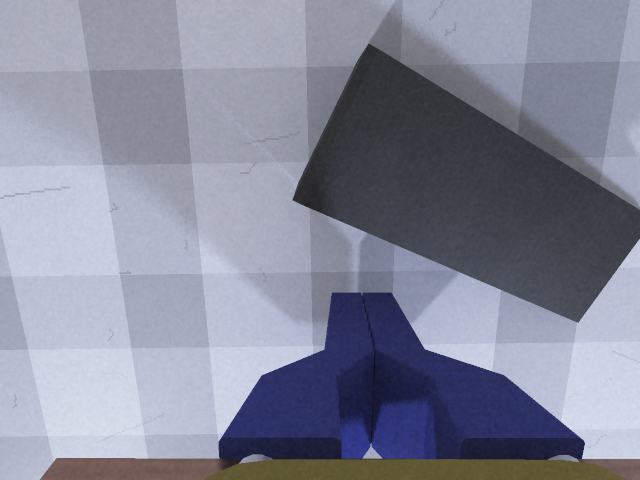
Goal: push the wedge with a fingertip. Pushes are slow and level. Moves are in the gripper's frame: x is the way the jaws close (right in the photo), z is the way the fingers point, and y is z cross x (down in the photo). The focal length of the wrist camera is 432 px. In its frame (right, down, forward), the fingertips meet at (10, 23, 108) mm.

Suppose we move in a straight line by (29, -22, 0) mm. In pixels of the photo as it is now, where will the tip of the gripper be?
(485, 247)

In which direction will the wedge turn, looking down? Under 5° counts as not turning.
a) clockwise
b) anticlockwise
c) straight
b

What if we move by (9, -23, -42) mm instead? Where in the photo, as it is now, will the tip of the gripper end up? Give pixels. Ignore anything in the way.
(455, 332)

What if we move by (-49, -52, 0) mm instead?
(141, 118)
